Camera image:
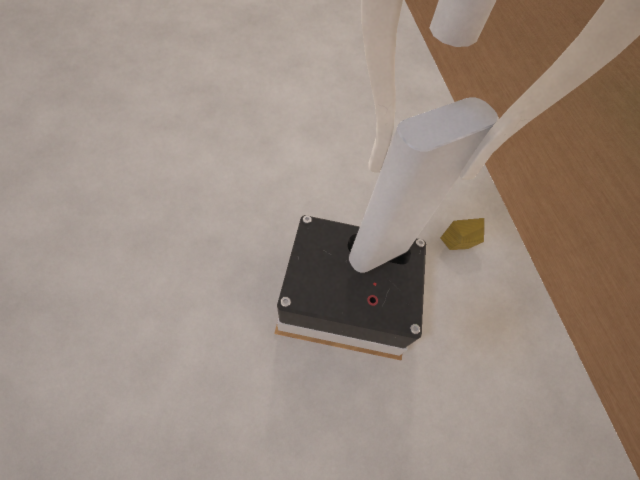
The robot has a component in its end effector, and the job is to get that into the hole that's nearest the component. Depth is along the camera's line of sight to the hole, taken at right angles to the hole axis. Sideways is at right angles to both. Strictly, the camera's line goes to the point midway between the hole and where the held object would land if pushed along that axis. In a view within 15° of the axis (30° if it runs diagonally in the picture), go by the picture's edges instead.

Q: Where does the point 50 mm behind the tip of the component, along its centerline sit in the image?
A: (400, 212)
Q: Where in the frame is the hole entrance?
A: (379, 248)
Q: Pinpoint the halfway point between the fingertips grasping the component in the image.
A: (420, 173)
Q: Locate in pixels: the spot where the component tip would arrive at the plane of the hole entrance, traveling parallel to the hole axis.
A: (376, 258)
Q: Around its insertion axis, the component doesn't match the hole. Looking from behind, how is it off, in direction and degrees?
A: Counter-clockwise by 40°
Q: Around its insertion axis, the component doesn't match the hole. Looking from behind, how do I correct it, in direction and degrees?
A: Clockwise by 40°
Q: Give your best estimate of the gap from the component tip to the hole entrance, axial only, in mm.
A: 10 mm
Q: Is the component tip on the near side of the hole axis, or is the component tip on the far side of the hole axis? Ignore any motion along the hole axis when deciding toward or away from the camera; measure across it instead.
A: Near side
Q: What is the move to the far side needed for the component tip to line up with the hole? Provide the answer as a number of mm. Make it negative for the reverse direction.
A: 8
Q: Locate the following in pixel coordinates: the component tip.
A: (379, 251)
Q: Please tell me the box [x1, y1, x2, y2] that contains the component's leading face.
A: [349, 233, 408, 271]
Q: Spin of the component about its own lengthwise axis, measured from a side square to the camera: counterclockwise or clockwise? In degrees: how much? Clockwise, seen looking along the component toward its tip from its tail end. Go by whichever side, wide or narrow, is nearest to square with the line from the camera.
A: Clockwise, 32°
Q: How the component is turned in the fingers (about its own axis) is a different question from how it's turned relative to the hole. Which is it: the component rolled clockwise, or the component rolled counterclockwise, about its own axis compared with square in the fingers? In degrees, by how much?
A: Counterclockwise, 31°
